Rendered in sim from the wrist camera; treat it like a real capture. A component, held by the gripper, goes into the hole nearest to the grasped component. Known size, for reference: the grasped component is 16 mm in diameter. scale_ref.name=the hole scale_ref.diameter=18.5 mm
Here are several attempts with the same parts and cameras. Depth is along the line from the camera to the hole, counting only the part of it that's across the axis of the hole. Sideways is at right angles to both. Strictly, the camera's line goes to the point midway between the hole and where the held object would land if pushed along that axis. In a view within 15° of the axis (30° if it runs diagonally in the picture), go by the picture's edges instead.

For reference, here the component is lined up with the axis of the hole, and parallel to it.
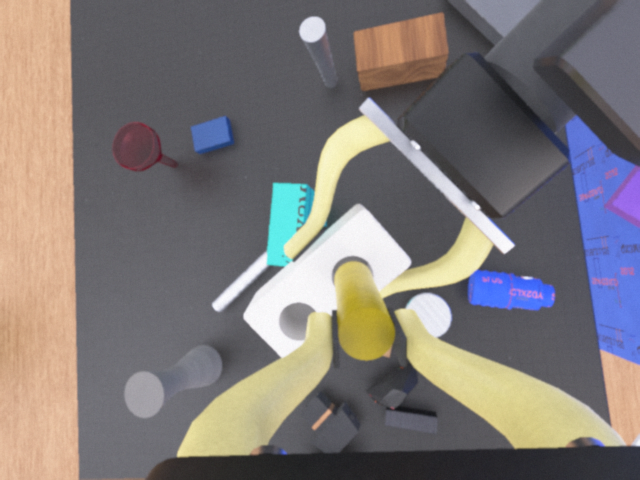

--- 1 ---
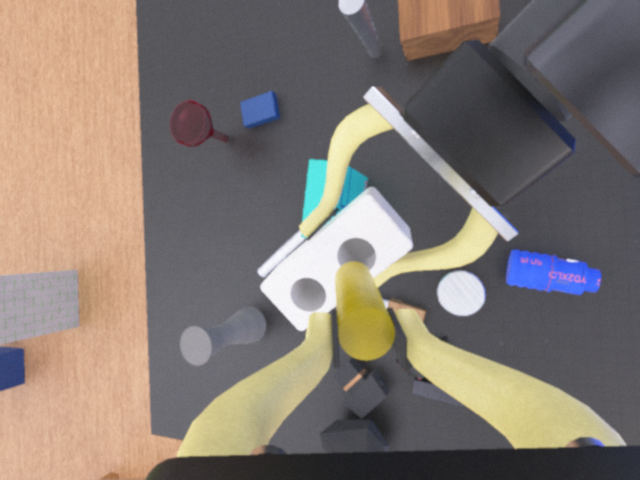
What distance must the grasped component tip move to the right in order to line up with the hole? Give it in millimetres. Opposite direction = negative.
-1.5

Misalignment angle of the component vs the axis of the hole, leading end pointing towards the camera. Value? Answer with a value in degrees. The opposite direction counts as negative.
-7

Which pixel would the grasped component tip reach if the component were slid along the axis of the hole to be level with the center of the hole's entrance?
(357, 264)

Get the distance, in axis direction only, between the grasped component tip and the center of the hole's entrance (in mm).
19.2 mm

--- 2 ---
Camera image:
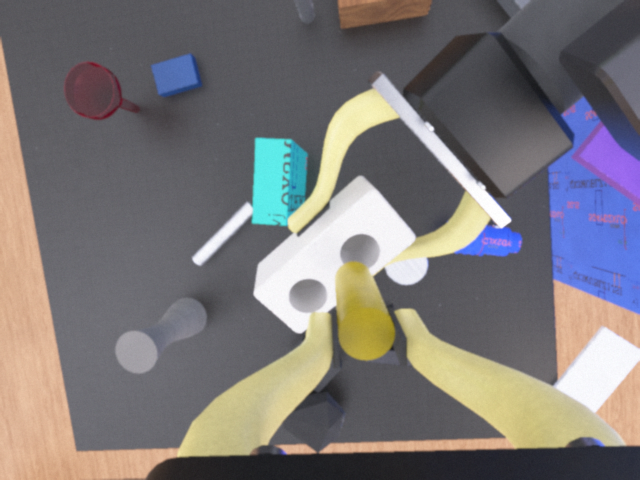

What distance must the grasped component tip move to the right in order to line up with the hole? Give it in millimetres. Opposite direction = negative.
7.4

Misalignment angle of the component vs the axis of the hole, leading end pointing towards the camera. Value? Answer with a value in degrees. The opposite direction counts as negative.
-12

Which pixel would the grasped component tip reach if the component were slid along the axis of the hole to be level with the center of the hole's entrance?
(348, 266)

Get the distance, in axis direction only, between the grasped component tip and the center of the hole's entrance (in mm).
13.6 mm

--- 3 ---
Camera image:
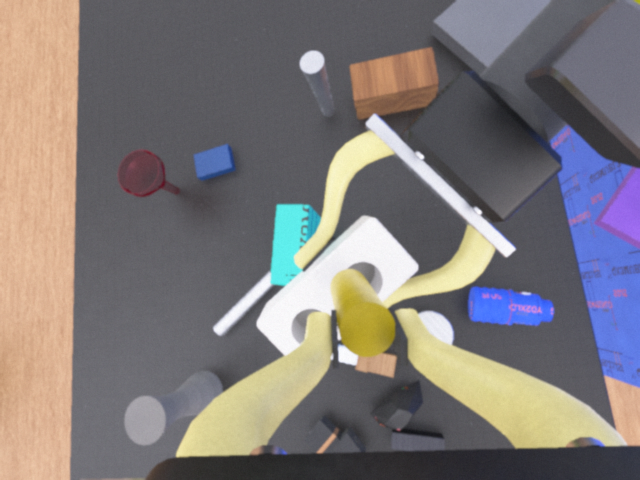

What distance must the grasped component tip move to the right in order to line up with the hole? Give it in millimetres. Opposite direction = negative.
7.1

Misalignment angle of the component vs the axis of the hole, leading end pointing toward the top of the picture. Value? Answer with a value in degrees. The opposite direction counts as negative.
0

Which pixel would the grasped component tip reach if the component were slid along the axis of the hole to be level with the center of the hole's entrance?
(346, 282)

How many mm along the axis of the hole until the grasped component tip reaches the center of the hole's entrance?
Hard to tell when looking along the axis: roughly 5 to 23 mm. A look from the side would help.

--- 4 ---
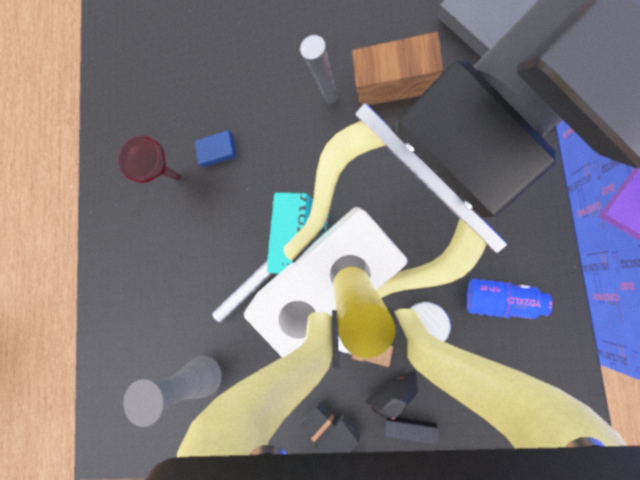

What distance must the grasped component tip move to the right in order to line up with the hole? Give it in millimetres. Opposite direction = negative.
-0.1

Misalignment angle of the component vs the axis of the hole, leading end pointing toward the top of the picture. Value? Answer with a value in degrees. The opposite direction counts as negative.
-1

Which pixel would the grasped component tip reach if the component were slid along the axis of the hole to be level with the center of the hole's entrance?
(350, 279)

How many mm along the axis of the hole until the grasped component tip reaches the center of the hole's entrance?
Hard to tell when looking along the axis: roughly 4 to 22 mm. A look from the side would help.

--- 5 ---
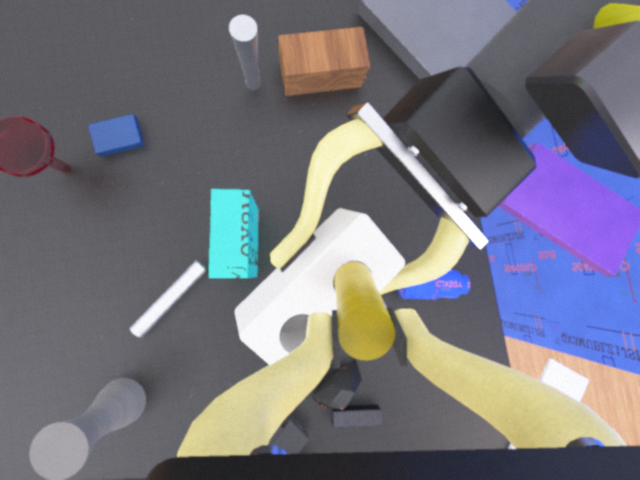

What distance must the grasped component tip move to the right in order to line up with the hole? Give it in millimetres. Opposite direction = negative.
1.1

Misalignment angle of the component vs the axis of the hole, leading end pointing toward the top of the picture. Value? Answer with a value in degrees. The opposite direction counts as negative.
1

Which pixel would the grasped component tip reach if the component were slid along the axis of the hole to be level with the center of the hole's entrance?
(350, 277)

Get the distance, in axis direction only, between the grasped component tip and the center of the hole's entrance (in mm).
3.0 mm
